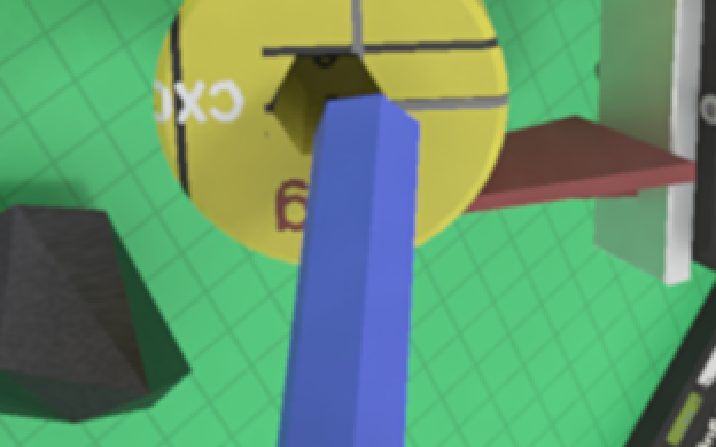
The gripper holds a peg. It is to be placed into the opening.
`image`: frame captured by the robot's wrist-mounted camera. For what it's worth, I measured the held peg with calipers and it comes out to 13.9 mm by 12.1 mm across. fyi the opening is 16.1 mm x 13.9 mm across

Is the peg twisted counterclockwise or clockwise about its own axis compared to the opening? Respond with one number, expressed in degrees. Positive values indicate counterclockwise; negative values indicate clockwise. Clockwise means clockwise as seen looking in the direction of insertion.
13

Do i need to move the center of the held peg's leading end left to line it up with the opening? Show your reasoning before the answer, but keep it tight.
Tip at [367, 124], opening at [328, 103]
Gap along the axis ≈ 6.5 mm
Pushed straight in, it lands at [367, 108]
Its miss has a component of 38.7 px right
Scale that way ≈ 7.54 px/mm
Offset = 38.7 / 7.54 = 5.1 mm
So: Yes

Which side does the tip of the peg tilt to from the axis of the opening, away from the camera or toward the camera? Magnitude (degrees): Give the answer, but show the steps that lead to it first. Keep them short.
Tip at [367, 124]
30 mm back along its center line: [350, 325]
If it were straight, that would be at [369, 214]
The difference has a component of 126.5 px away from the camera
At about 8.58 px/mm, that's 126.5 / 8.58 = 14.7 mm
Its rear end leans asin(14.7 / 30) = 29° that way, so its tip points toward the camera
So: 29 degrees toward

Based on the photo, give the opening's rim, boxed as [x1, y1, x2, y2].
[271, 52, 385, 154]

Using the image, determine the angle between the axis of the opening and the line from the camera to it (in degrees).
18

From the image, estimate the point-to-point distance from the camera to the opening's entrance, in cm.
18.2 cm

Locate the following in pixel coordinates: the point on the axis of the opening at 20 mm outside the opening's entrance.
[325, 155]

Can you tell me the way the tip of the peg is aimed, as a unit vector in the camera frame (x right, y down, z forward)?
[0.06, -0.65, 0.76]

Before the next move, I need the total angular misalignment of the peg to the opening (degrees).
30
